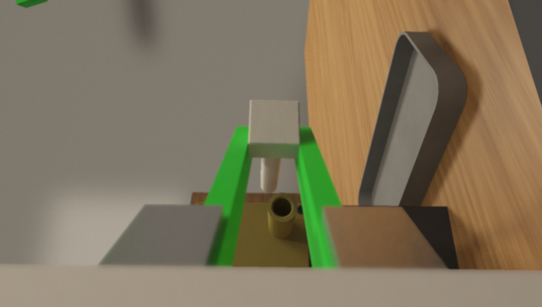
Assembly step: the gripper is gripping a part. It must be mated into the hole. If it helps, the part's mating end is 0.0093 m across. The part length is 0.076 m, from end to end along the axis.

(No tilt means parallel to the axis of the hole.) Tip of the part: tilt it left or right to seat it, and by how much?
Right by 2°
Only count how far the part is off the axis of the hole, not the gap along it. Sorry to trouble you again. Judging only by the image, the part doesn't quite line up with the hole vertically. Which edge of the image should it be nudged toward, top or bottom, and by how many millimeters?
Bottom, 11 mm
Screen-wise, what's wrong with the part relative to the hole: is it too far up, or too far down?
It's too far up on the screen.
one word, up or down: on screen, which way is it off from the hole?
up
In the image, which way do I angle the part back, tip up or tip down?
Tip up
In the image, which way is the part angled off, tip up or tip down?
Tip down
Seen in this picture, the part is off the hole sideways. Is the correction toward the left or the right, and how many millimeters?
Toward the right, 8 mm
